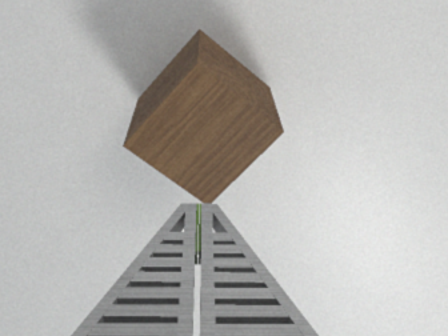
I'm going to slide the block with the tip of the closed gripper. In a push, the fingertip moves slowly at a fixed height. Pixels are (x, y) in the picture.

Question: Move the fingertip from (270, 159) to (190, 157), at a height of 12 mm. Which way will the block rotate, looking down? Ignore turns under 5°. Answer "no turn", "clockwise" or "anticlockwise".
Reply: clockwise

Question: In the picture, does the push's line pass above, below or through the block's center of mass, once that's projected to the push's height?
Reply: Below it

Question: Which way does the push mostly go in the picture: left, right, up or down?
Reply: left
